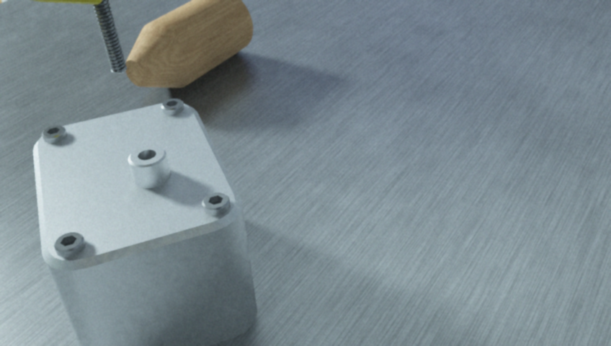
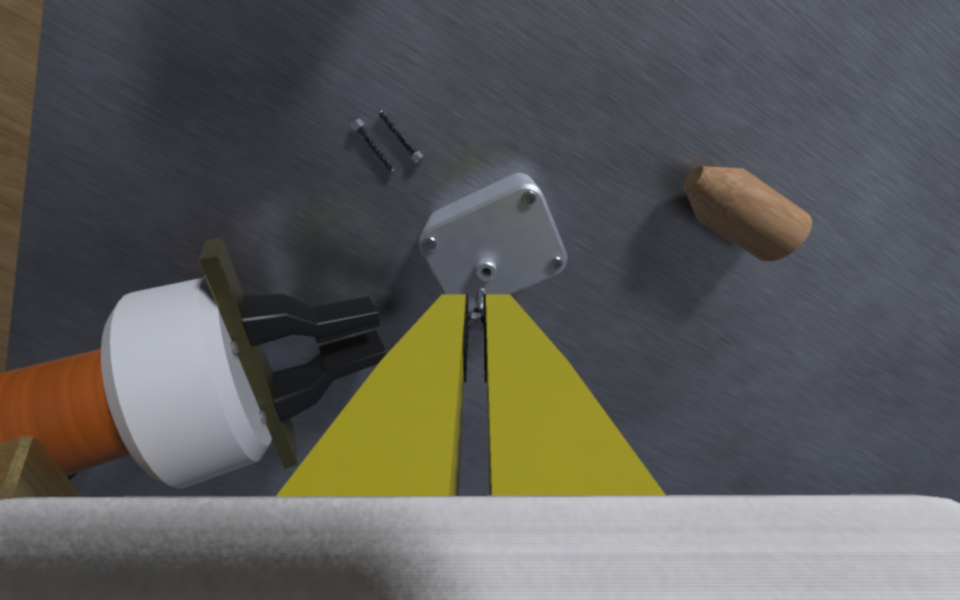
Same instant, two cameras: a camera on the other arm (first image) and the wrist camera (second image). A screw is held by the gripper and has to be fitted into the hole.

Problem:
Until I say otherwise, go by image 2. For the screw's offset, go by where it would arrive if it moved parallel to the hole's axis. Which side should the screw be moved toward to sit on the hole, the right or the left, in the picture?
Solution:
right

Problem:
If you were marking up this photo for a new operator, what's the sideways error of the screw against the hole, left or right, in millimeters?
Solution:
Left, 2.1 mm

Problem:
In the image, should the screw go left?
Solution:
No

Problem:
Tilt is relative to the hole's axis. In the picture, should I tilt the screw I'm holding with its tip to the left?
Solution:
Yes
